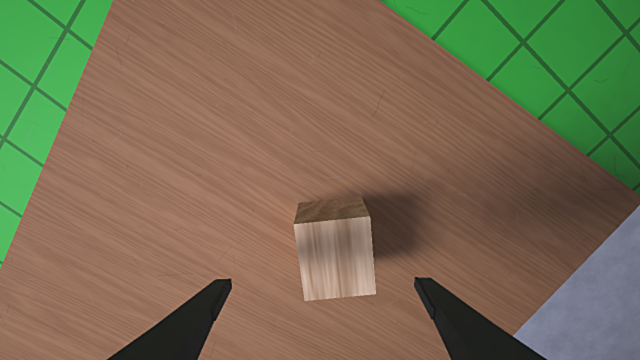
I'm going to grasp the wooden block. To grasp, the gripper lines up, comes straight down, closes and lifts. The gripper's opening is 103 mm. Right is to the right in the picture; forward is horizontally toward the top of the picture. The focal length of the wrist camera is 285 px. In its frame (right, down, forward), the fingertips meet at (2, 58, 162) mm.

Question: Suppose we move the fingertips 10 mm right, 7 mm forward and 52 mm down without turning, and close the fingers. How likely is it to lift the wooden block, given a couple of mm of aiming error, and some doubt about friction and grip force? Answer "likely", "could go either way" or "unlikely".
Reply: likely
